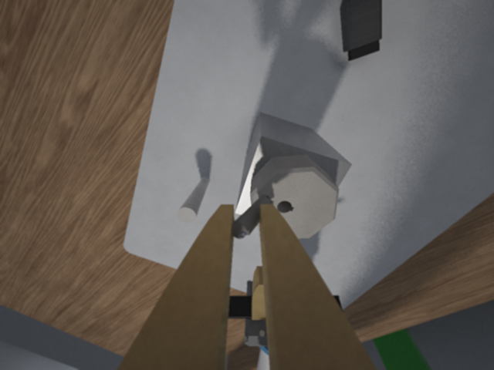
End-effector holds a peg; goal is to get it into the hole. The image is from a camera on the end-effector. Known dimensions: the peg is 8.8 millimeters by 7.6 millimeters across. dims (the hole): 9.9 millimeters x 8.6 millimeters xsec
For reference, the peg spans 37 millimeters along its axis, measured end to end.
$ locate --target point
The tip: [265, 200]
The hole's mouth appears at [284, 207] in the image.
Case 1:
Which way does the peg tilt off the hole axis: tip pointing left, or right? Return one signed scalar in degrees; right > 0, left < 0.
17

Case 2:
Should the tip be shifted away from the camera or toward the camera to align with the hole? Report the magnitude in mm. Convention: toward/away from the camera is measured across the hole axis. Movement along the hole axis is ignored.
away, 7 mm

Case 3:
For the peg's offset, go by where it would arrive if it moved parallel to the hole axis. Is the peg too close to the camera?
Yes.

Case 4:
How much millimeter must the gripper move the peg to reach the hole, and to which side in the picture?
11 mm to the right

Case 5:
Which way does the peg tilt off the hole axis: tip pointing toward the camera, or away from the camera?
away

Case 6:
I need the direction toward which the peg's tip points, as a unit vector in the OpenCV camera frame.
[0.38, -0.25, 0.89]

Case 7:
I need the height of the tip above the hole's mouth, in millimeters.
2 mm

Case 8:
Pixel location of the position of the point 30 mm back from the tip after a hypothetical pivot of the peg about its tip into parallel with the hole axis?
[267, 237]
